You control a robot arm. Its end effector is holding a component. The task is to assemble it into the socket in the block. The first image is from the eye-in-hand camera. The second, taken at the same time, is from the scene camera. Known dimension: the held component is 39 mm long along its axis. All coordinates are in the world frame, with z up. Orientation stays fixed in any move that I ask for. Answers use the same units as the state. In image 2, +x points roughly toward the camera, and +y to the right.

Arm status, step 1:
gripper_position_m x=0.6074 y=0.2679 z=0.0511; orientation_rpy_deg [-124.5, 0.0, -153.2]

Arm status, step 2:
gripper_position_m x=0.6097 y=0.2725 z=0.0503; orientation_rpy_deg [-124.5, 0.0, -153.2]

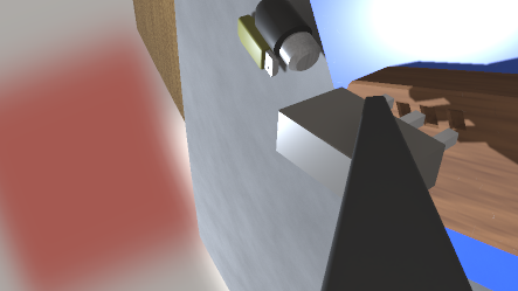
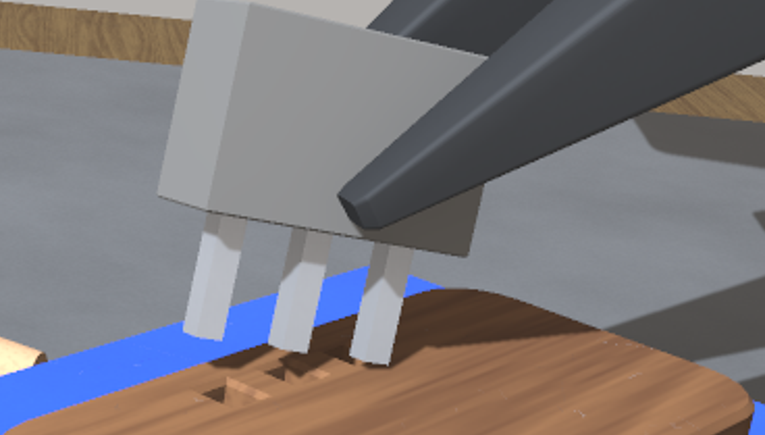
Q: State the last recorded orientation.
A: [-124.5, 0.0, -153.2]
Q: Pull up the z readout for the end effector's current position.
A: 0.0503 m
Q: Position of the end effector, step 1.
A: x=0.6074 y=0.2679 z=0.0511
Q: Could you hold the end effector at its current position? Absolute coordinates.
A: x=0.6097 y=0.2725 z=0.0503
